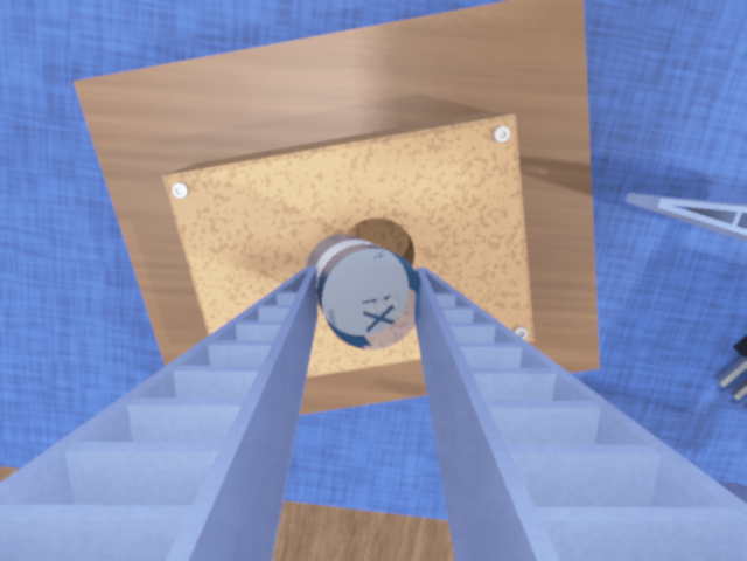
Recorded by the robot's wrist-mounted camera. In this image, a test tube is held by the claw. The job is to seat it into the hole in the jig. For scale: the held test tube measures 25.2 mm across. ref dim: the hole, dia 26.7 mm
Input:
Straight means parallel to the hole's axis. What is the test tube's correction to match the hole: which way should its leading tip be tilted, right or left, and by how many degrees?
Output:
Right, 9.6 degrees
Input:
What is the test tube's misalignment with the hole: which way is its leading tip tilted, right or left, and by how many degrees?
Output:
Left, 9.6 degrees
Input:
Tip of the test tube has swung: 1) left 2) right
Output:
1
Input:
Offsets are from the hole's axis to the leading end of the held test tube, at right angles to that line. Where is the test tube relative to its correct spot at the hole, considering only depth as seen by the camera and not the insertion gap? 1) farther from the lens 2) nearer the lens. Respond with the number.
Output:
1
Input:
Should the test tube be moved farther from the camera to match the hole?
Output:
No
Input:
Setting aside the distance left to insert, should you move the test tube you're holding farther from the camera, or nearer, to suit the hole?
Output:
Nearer
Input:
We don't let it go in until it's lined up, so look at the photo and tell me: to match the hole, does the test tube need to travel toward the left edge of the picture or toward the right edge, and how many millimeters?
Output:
Toward the right edge, 11.9 mm
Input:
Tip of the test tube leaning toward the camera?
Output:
No
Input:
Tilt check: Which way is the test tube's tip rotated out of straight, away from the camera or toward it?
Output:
The tip is rotated 10.5° away from the camera.
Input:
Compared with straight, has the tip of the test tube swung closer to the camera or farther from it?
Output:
farther
